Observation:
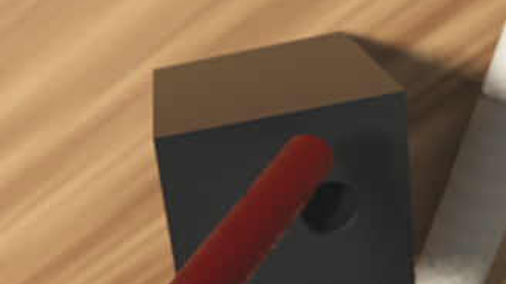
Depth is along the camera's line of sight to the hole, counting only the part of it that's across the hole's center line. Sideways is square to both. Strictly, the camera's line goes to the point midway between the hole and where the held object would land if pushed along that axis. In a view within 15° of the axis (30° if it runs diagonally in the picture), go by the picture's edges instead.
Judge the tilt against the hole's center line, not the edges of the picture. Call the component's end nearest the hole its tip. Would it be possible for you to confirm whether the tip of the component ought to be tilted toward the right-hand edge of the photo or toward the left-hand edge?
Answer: It ought to be tilted toward the left-hand edge.
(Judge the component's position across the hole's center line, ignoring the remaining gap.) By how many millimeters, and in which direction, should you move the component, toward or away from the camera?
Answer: 11.0 mm away from the camera
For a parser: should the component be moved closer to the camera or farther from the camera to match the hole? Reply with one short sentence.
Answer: It should be moved farther from the camera.
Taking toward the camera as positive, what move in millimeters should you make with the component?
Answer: -11.0 mm
